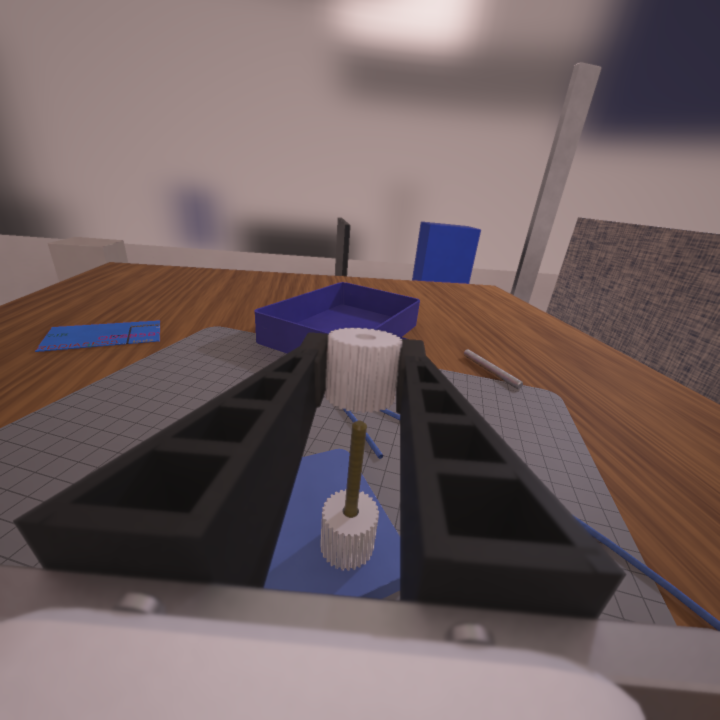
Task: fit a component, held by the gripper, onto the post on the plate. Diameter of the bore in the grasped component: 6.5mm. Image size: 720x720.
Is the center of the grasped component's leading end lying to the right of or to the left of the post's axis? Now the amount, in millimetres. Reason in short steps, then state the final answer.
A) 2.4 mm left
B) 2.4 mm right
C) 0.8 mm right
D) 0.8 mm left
Leading end at (360, 396), post at (359, 423)
Gap along the axis ≈ 11.3 mm
Pushed straight on, it lands at (357, 424)
Its miss has a component of 2.4 px to the left
Scale that way ≈ 2.95 px/mm
Offset = 2.4 / 2.95 = 0.8 mm
Answer: D
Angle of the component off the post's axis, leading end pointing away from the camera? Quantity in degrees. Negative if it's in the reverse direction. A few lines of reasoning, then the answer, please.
If it were straight, the component would be seen about 58° from end-on
It's seen about 65° from end-on
Its back end leans 65 - 58 = 7° further from the camera, so its leading end points nearer to the camera
Answer: -7
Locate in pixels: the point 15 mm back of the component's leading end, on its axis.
(364, 352)
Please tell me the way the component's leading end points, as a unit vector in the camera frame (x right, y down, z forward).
[-0.10, 0.94, 0.31]
